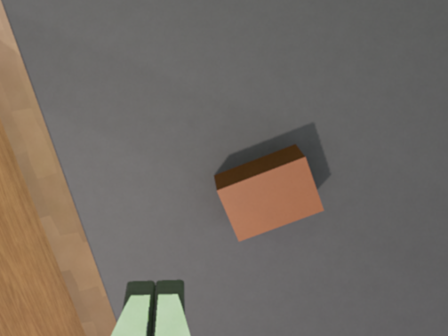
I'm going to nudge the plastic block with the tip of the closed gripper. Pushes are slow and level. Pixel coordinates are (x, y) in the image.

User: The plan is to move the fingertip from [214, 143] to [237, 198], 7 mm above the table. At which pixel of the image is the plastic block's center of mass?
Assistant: [267, 192]

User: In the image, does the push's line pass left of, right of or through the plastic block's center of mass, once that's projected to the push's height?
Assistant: Left of it

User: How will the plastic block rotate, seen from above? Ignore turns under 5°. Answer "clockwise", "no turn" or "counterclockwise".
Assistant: counterclockwise
